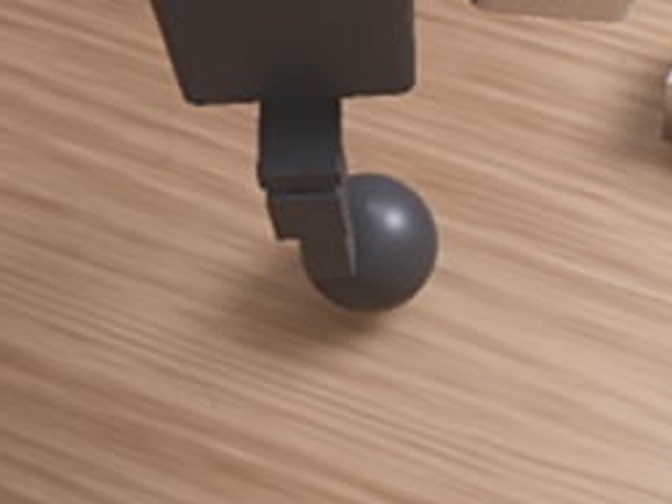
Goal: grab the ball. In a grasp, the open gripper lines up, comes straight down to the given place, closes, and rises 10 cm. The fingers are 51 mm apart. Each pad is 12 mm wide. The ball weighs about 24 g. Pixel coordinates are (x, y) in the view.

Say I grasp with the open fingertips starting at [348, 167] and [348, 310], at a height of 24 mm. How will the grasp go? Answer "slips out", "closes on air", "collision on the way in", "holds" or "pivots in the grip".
holds
